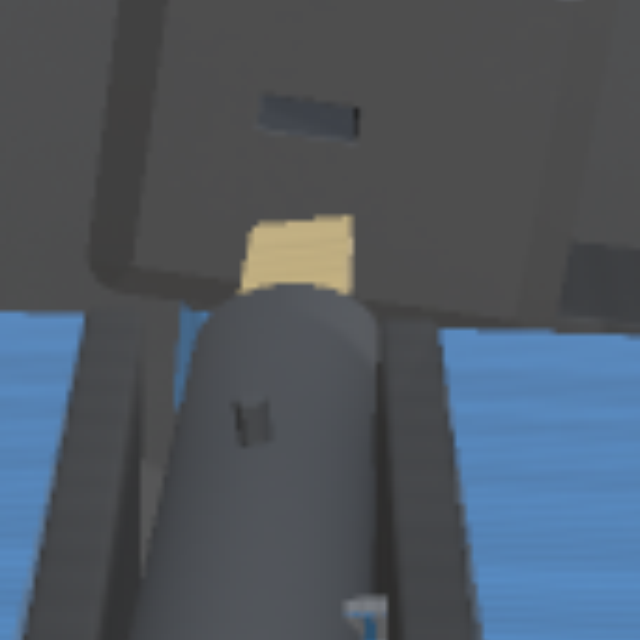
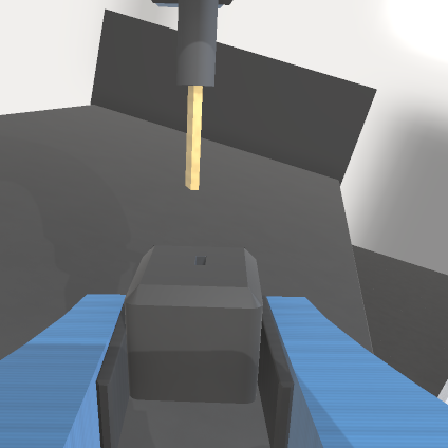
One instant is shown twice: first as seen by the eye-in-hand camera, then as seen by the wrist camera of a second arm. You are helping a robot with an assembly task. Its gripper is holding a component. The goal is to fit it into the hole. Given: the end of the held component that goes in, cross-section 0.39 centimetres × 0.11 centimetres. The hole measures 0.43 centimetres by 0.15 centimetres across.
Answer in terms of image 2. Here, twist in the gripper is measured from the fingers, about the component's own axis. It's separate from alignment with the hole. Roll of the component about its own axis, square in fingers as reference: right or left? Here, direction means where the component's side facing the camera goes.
Right
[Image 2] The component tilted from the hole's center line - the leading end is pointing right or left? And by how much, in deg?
Left, 2 degrees
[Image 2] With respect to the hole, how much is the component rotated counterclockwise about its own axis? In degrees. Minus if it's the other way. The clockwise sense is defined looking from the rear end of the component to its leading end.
15
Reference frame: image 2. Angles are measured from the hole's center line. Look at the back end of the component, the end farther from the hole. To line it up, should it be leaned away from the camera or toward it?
Toward it
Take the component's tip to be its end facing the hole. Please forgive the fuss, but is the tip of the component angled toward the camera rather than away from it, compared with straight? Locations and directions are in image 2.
Yes
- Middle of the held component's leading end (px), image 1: [302, 233]
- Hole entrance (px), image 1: [308, 118]
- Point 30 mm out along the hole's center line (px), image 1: [309, 385]
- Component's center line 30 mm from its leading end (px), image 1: [262, 539]
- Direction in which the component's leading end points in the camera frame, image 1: [0.07, -0.38, 0.92]
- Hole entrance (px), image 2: [200, 260]
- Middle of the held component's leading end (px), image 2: [191, 187]
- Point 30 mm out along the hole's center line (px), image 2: [203, 38]
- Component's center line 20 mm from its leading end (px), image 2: [197, 30]
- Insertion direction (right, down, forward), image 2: [-0.02, 0.90, 0.43]
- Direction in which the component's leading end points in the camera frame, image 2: [-0.04, 0.92, 0.39]
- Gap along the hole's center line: 10.9 mm
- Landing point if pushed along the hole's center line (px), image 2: [191, 259]
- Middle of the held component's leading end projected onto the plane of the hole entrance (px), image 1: [302, 149]
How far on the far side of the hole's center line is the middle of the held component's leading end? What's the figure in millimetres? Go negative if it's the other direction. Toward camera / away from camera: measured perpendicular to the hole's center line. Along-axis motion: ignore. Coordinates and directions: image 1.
1.4
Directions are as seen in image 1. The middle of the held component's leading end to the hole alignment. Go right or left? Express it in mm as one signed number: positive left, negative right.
-0.2
